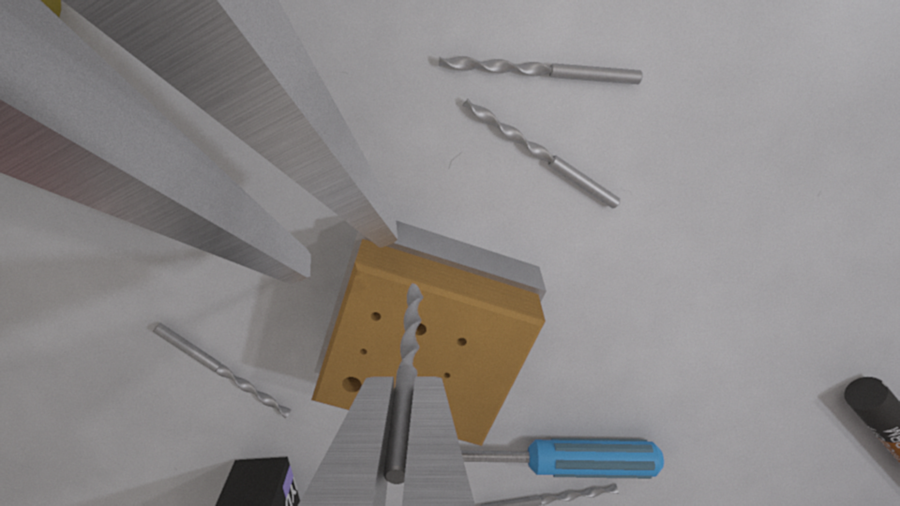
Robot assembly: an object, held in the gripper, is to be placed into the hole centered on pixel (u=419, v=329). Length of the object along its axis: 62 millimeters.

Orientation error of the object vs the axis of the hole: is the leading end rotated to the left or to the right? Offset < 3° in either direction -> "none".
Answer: none
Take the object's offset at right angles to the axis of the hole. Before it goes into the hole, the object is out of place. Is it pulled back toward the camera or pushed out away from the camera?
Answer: Pulled back
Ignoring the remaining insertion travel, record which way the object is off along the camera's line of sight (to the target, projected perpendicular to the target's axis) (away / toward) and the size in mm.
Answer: Toward, 24.7 mm
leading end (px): x=415, y=290
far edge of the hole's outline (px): x=418, y=335
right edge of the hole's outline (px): x=426, y=330
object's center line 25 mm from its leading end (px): x=409, y=346
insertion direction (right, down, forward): [0.00, -0.45, 0.89]
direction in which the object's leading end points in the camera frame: [0.00, -0.45, 0.89]
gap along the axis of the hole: 18.3 mm
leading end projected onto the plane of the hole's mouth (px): x=419, y=258
